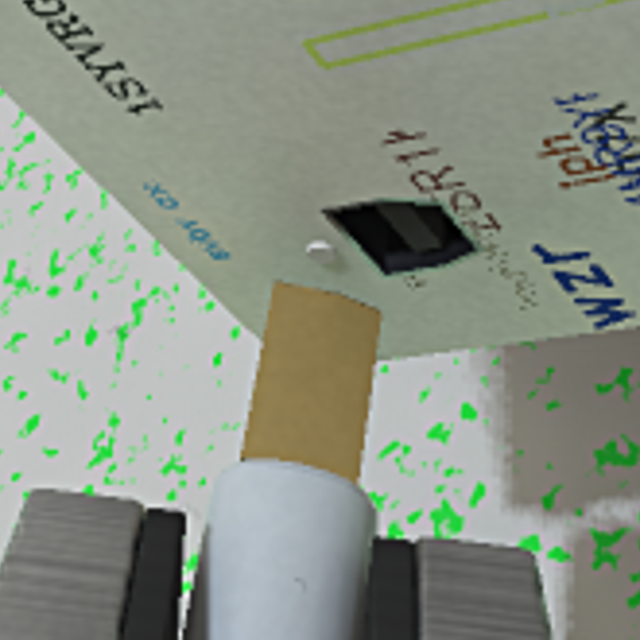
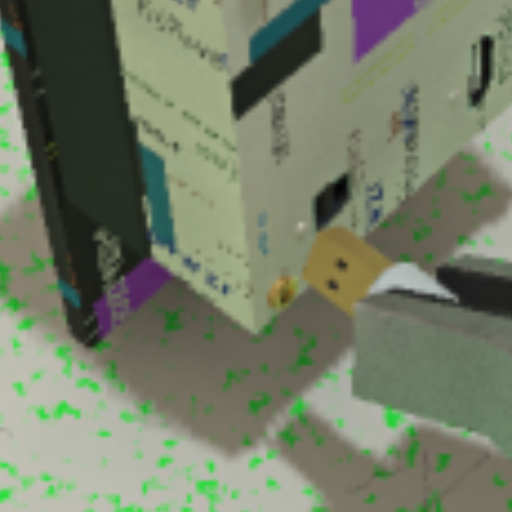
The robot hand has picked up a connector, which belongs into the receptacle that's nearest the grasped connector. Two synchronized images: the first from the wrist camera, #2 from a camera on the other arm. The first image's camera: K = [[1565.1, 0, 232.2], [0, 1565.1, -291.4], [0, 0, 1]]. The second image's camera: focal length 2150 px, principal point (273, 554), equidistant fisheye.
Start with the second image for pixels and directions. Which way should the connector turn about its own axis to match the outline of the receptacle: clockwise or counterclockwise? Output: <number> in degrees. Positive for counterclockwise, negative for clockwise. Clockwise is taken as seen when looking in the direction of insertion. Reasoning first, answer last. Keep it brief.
Across its tip, its midline runs from (315, 271) to (334, 225)
Matched to the receptacle, that would run from (326, 265) to (323, 231)
So it's rolled about 32° clockwise
So: +32
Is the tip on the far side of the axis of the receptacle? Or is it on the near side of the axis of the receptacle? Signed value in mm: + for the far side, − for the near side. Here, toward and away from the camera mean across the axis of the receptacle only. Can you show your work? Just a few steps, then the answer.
The second image: tip at (324, 248), receptacle at (332, 200)
The first image: tip at (325, 318), receptacle at (407, 235)
Let g be the gap along the axis, d the offset away from the second image's camera, and s the offset downward in the second image
s ≈ 6.3 mm
In the second image it looks 3.1 mm out along the axis: 0.9 g + 0.43 d = 3.1
In the first image it looks -5.1 mm across the axis (right is positive): 0.84 d - 0.54 s = -5.1
Solving: g = 4.4 mm, d = -2.0 mm
So: -2.0
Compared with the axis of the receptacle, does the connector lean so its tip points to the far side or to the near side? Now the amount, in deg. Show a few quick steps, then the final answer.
If it were straight, the connector would be seen about 65° from end-on
It's seen about 63° from end-on
Its tail end leans 65 - 63 = 2° to the near side, so its tip points to the far side
So: far side, 2°
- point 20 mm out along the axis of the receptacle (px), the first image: (385, 547)
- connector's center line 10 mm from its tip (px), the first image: (301, 467)
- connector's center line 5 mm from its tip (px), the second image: (349, 267)
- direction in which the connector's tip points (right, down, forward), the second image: [-0.69, -0.60, 0.39]
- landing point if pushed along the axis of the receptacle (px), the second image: (302, 232)
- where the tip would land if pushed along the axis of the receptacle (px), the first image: (332, 259)
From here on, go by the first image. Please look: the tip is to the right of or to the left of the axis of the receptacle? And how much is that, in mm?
left, 5.0 mm
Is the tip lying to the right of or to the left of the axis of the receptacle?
left
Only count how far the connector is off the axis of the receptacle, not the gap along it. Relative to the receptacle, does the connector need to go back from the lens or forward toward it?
Forward toward the lens, 4.4 mm.
